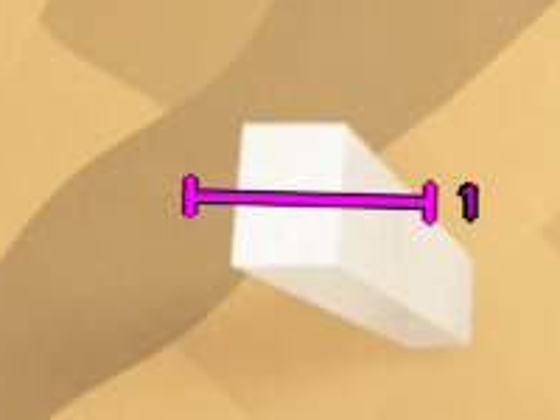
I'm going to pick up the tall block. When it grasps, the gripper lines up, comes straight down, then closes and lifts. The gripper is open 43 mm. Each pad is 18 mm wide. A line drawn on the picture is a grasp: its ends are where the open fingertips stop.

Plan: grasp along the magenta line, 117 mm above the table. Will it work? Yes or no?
Yes
